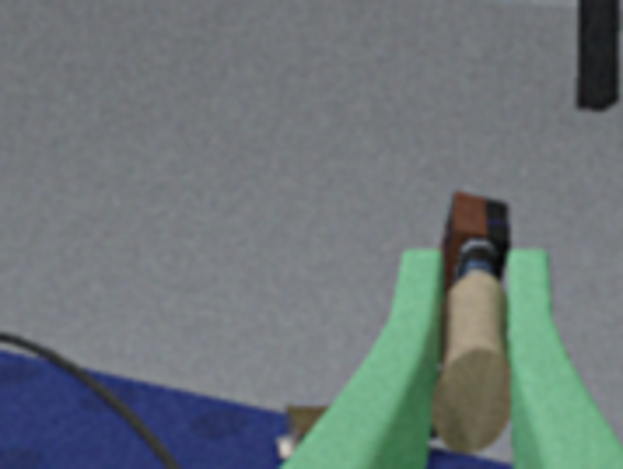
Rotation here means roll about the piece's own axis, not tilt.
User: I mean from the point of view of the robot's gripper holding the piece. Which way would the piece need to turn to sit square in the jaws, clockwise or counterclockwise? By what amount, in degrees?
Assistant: Counterclockwise, 14 degrees
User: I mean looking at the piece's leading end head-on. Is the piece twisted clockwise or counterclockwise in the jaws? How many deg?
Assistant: Counterclockwise, 14 degrees
